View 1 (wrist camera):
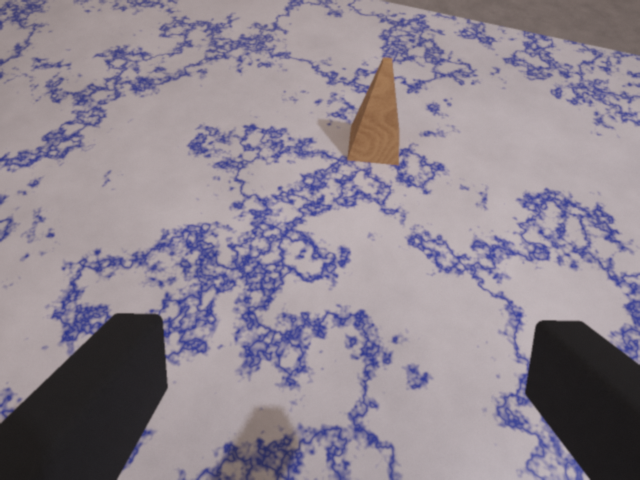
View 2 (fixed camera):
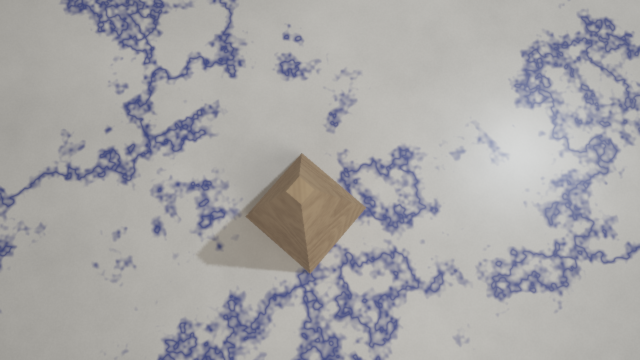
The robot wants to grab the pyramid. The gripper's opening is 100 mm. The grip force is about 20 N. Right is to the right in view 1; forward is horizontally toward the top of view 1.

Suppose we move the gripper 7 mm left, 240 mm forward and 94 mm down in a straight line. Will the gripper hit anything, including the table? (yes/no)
yes
